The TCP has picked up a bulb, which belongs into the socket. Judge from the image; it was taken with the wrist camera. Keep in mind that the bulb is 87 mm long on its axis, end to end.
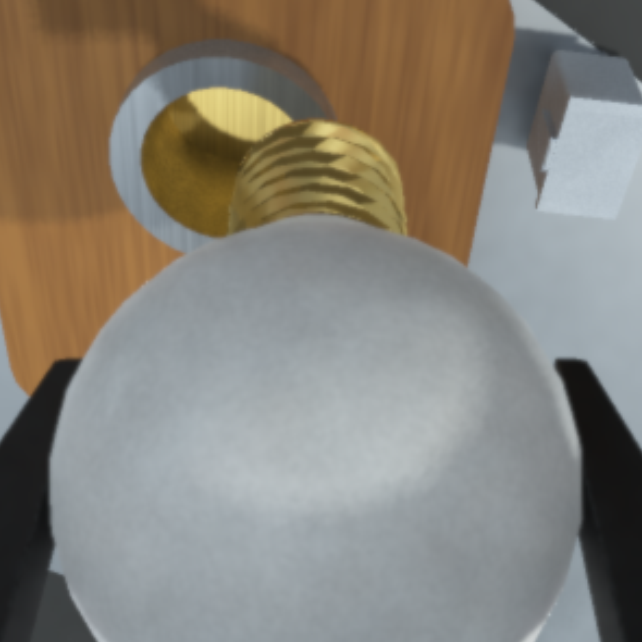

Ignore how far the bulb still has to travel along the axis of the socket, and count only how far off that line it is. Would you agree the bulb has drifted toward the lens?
Yes

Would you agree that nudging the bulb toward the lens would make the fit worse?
Yes

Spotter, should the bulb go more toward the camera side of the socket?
No

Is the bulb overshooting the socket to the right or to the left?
right

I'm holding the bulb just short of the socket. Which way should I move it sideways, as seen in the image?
Left.

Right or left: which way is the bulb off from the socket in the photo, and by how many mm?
Right, 14.5 mm
